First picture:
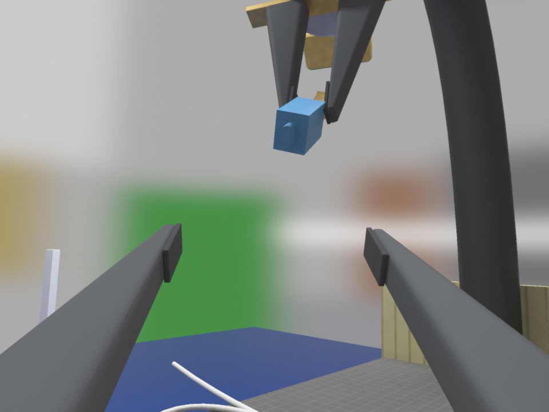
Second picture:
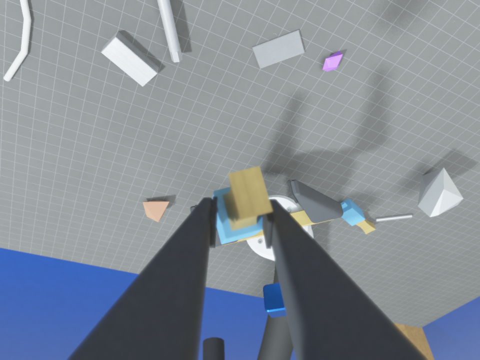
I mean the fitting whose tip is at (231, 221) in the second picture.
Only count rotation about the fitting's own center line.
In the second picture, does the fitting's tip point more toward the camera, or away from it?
Away
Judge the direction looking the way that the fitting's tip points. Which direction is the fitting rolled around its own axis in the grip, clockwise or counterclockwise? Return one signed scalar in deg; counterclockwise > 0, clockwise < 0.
+16
